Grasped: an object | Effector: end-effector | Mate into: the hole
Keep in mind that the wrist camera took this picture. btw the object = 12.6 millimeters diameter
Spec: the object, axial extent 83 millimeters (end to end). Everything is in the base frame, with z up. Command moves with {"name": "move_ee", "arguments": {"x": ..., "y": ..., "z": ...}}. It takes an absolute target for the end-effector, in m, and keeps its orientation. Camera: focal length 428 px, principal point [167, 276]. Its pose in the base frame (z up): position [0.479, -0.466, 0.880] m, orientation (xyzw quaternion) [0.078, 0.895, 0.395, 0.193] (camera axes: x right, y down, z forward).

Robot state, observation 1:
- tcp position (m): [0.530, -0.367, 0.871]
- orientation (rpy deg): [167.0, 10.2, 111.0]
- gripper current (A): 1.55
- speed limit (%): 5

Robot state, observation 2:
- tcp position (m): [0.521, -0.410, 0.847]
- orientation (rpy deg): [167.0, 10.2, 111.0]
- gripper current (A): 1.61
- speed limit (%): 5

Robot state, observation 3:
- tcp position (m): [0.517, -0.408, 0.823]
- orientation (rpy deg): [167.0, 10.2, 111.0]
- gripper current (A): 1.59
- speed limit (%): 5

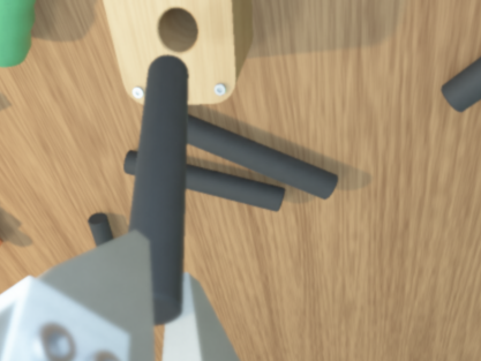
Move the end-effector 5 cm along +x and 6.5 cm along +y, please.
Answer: {"name": "move_ee", "arguments": {"x": 0.567, "y": -0.343, "z": 0.823}}
